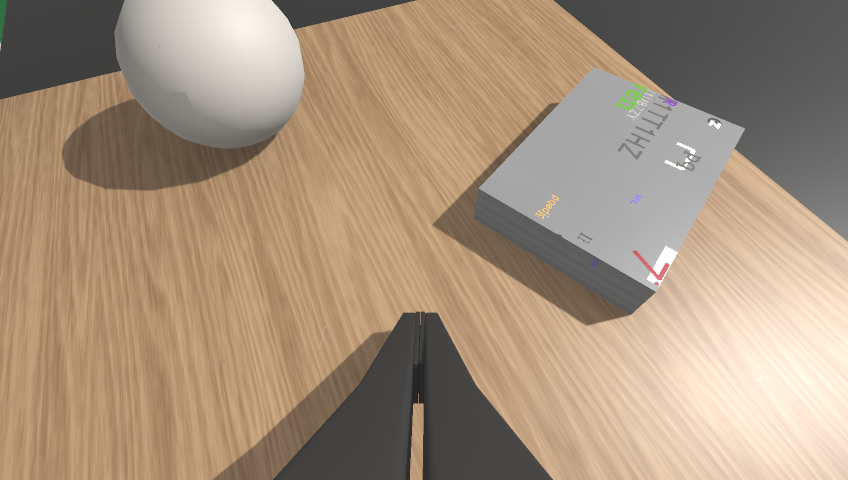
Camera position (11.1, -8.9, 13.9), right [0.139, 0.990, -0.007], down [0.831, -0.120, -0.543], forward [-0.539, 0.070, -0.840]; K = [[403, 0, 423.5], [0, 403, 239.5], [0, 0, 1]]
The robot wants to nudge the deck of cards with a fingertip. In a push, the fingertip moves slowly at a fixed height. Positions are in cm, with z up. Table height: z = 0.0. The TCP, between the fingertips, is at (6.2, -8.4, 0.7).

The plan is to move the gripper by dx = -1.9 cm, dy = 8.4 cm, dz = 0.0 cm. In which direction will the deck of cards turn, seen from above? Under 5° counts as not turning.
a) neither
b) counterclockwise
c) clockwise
b

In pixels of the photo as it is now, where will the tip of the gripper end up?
(631, 252)
